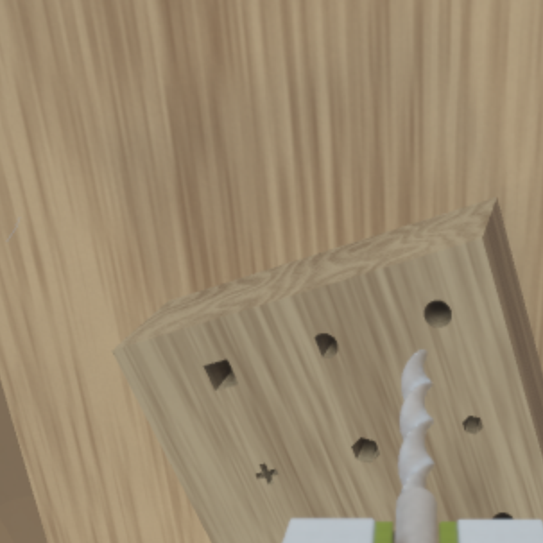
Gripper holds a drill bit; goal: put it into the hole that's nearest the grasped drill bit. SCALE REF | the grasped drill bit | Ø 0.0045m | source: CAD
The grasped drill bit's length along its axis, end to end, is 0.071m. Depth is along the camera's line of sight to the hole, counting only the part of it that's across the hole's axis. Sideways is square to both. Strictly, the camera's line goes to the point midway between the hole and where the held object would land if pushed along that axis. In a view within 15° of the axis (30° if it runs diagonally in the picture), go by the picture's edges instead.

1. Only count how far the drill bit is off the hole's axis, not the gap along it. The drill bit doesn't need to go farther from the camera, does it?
Yes, it does.
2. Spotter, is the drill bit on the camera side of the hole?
Yes
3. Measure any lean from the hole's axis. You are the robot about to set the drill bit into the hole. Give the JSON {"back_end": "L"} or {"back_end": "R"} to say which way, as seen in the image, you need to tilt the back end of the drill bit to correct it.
{"back_end": "L"}
